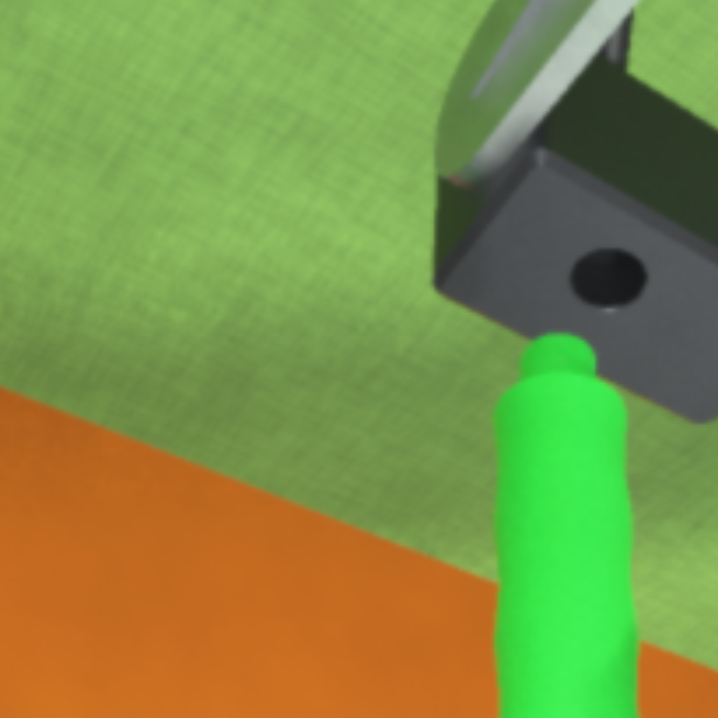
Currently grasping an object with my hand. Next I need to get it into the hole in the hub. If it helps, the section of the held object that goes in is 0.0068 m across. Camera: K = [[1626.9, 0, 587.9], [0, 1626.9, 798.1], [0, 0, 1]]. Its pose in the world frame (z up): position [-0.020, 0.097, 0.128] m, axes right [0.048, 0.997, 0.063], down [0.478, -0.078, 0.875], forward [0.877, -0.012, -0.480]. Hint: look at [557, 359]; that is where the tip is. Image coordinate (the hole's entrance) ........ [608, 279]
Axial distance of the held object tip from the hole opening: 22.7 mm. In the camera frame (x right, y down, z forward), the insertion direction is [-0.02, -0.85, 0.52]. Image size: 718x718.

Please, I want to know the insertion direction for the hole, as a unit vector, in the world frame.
[0.05, 0.04, -1.00]

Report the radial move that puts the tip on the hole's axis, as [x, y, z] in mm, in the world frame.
[10.7, 4.7, 0.8]

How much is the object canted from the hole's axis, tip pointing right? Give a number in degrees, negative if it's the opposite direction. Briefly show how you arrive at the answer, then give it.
Tip at [557, 359]
30 mm back along its center line: [566, 637]
If it were straight, that would be at [560, 621]
The difference has a component of 4.6 px right
At about 12.24 px/mm, that's 4.6 / 12.24 = 0.4 mm
Its tail end leans asin(0.4 / 30) = 1° that way, so its tip points left
=> -1

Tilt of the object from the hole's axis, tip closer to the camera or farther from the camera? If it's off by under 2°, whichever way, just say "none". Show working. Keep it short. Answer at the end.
Tip at [557, 359]
30 mm back along its center line: [566, 637]
If it were straight, that would be at [560, 621]
The difference has a component of 16.3 px farther from the camera
At about 7.51 px/mm, that's 16.3 / 7.51 = 2.2 mm
Its tail end leans asin(2.2 / 30) = 4° that way, so its tip points closer to the camera
=> Closer

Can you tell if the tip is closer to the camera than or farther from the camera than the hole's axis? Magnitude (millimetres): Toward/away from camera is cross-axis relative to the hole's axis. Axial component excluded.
Closer, 10.6 mm

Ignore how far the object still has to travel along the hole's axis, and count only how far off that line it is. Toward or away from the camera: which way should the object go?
Away from the camera

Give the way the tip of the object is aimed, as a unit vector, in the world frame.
[-0.02, 0.03, -1.00]
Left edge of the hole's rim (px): [571, 280]
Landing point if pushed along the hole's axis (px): [556, 195]
